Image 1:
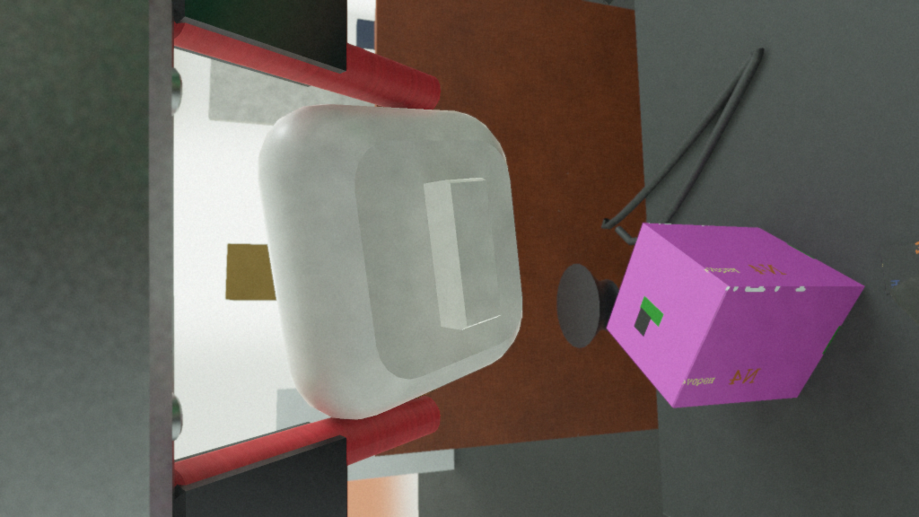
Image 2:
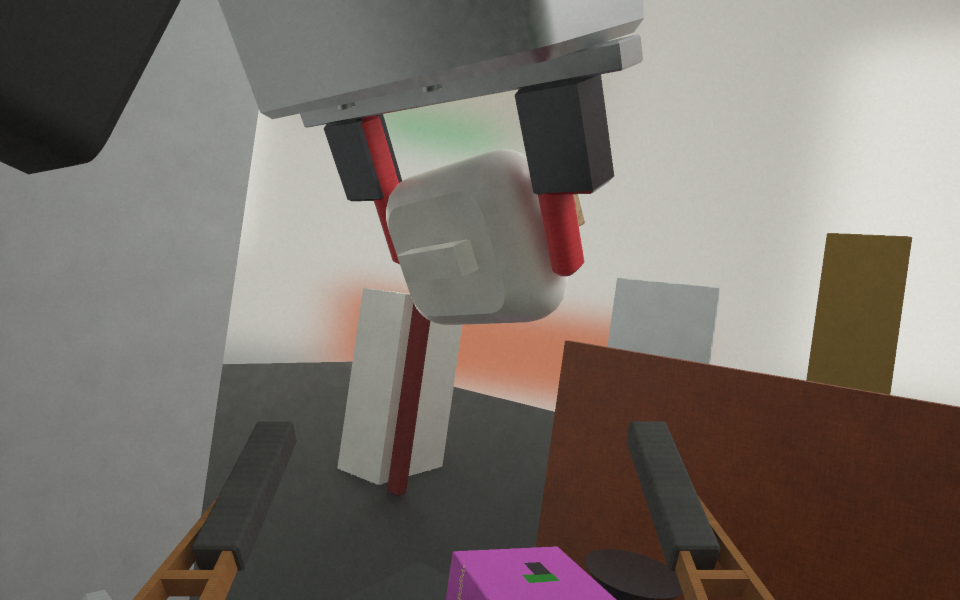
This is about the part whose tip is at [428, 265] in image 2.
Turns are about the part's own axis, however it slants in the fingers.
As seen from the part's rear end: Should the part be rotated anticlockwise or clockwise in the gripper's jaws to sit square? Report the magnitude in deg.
9 degrees anticlockwise
